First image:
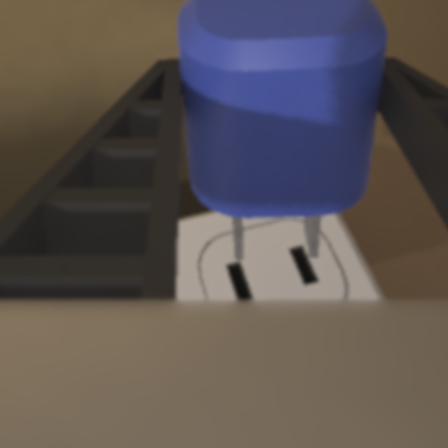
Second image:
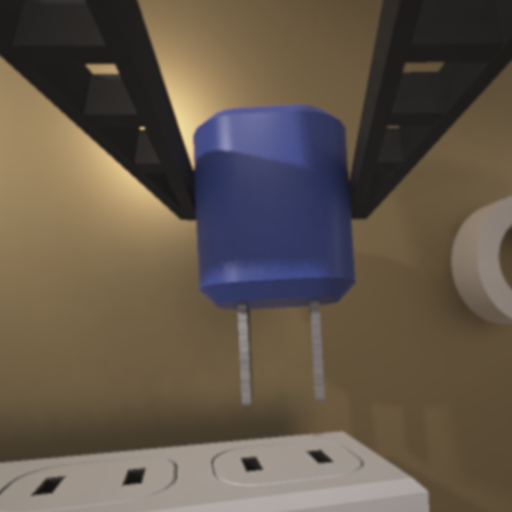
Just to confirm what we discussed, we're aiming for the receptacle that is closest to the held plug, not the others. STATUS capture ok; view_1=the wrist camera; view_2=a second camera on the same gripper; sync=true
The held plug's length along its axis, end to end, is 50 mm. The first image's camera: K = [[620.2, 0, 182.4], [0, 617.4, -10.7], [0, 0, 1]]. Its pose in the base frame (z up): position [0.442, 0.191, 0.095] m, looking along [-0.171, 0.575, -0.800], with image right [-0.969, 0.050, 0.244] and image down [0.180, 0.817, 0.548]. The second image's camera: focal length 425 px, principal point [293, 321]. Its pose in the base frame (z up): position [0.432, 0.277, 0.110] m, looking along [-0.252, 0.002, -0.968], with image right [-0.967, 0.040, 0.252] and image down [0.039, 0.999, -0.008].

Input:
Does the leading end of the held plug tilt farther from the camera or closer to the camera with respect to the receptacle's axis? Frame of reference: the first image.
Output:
closer

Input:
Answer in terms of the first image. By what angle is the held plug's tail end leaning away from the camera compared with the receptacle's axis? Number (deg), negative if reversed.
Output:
3.3

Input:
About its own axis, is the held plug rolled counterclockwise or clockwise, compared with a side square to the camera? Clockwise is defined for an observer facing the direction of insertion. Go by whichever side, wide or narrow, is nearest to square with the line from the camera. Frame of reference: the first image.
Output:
counterclockwise

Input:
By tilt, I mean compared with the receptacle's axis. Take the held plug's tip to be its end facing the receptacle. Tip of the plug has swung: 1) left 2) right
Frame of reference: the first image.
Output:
2

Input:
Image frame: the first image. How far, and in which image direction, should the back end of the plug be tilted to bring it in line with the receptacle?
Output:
2.4° to the right

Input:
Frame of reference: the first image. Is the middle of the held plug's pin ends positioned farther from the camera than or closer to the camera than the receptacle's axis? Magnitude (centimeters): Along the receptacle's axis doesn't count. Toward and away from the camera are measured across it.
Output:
closer, 0.1 cm

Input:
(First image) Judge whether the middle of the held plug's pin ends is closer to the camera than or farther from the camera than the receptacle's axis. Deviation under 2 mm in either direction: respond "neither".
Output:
neither

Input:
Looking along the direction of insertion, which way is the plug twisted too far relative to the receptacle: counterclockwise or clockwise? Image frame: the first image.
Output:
clockwise
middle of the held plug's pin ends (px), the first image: [274, 244]
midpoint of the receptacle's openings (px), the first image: [271, 273]
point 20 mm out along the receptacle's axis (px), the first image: [277, 207]
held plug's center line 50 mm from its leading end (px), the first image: [279, 6]
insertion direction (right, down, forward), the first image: [0.03, 0.82, 0.57]
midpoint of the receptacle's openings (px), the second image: [286, 459]
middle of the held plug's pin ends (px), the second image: [283, 401]
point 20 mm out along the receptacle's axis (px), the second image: [283, 349]
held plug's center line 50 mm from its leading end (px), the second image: [270, 132]
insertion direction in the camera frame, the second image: [0.02, 1.00, 0.00]
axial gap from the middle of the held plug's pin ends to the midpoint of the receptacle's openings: 1.1 cm
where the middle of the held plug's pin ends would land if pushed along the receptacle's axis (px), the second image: [285, 461]
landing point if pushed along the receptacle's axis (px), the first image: [271, 277]
